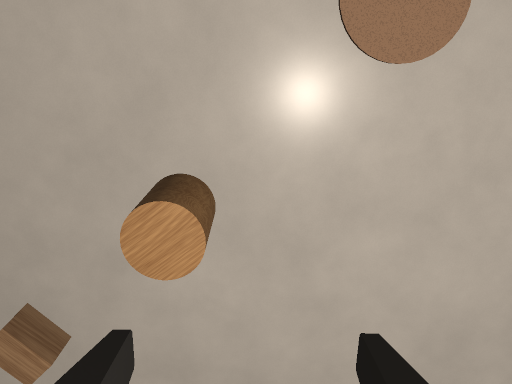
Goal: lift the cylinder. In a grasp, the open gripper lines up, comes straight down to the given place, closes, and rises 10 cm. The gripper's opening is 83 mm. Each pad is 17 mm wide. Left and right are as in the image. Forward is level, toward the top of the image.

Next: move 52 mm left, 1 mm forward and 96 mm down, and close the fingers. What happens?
It's held firmly, and lifts cleanly.

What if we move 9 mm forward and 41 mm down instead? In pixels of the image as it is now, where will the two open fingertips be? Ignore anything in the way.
[157, 273] and [336, 276]

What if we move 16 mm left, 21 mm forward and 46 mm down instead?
[122, 244] and [300, 247]

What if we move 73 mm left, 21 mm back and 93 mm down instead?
[59, 276] and [196, 279]

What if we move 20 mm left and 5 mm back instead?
[81, 359] and [304, 362]

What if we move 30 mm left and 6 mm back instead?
[53, 362] and [276, 365]

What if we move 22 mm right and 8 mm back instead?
[193, 366] and [413, 369]

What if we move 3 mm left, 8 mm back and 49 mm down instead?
[157, 296] and [325, 299]

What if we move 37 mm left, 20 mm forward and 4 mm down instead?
[29, 293] and [257, 297]
